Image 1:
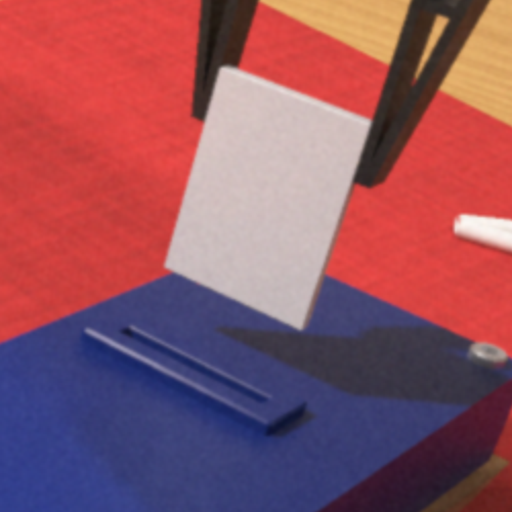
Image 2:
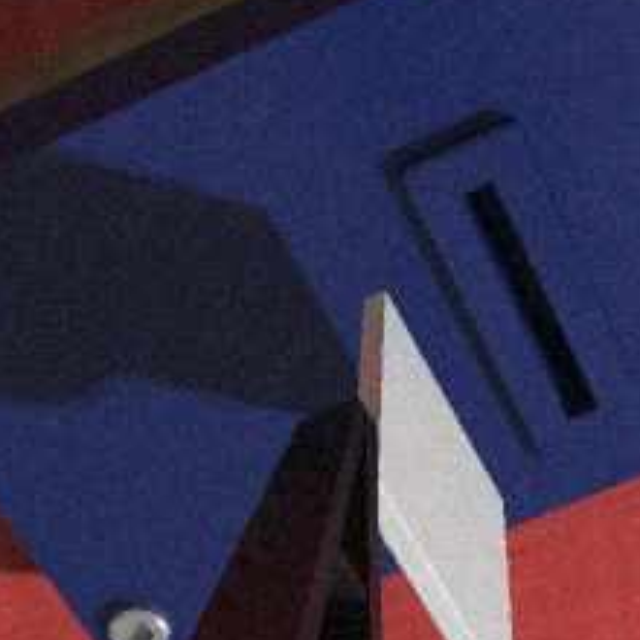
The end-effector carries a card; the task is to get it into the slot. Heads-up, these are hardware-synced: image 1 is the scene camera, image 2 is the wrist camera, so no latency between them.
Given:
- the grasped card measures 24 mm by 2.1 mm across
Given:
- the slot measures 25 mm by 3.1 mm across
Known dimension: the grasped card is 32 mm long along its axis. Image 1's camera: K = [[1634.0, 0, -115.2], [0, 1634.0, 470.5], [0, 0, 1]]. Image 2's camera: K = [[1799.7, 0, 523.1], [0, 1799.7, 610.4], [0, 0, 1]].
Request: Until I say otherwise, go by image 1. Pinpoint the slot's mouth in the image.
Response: [193, 363]
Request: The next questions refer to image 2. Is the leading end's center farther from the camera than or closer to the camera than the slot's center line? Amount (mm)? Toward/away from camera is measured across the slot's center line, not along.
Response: 5.4 mm farther
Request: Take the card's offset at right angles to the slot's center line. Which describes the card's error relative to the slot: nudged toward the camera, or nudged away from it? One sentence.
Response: It's nudged away from the camera.
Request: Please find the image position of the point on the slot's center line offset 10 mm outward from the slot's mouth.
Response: [536, 357]
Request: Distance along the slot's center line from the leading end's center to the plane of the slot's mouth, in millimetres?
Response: 7.6 mm
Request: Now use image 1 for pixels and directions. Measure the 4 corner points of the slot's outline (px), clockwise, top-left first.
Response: [119, 331], [130, 326], [270, 396], [260, 402]
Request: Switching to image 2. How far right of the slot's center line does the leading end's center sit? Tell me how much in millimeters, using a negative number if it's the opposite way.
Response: -9.2
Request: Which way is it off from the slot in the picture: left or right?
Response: Left
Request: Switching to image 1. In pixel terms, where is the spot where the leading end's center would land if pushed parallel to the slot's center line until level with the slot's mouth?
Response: [220, 341]
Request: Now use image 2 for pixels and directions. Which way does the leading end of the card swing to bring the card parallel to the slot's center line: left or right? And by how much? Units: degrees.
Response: 0.0°
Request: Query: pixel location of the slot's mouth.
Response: [531, 307]
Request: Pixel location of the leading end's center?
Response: [436, 403]
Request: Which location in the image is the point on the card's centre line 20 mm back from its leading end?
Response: [437, 522]
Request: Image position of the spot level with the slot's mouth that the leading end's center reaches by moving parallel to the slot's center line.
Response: [435, 364]
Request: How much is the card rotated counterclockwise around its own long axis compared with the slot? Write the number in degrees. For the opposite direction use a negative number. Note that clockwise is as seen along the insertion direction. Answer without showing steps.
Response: 1.2
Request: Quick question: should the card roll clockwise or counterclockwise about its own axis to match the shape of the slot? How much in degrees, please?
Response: 1.2° clockwise
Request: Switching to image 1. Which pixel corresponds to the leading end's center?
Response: [234, 297]
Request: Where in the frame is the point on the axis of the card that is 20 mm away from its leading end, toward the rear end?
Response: [272, 173]
